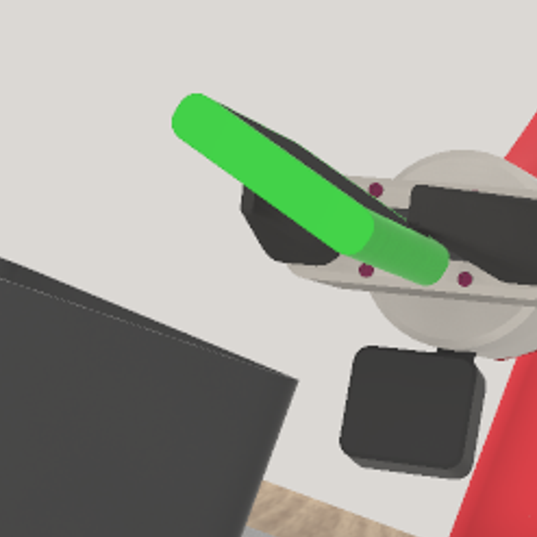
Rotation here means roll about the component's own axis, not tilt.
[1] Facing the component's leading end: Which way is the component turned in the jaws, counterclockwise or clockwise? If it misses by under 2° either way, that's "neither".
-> Clockwise
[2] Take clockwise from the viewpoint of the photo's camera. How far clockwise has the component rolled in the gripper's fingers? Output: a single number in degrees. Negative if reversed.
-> 29
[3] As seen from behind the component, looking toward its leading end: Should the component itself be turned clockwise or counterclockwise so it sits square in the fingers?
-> Clockwise
